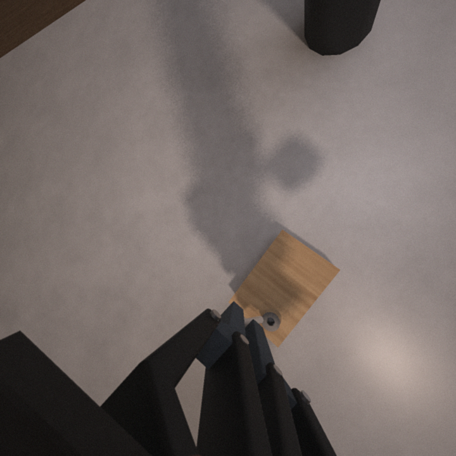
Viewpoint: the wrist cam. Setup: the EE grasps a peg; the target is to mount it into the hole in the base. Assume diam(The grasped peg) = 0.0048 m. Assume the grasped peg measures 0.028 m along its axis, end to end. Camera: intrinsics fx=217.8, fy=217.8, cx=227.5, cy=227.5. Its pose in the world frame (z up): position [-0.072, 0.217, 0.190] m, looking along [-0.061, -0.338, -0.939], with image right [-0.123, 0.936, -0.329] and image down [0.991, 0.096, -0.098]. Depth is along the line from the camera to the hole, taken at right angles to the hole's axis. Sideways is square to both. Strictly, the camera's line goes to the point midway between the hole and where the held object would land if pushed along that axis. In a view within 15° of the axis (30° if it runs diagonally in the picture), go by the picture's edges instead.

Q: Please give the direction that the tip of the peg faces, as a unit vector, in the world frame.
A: [0.07, 0.36, -0.93]
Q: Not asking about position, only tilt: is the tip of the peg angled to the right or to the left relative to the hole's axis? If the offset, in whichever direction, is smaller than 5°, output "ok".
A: right
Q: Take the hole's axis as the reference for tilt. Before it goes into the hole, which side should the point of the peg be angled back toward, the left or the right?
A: It should be angled back toward the left.
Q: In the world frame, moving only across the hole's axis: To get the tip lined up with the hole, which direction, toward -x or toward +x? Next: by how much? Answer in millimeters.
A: +x, 1 mm
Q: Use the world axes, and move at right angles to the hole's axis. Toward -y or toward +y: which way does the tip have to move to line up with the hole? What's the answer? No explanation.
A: +y
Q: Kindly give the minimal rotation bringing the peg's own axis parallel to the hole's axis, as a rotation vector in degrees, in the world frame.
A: [-21, 4, 0]
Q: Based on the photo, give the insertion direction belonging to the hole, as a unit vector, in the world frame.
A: [0.00, 0.00, -1.00]
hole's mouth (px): (270, 321)
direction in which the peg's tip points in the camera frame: [0.64, 0.20, 0.75]
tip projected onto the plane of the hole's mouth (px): (261, 318)
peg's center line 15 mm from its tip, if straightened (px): (256, 326)
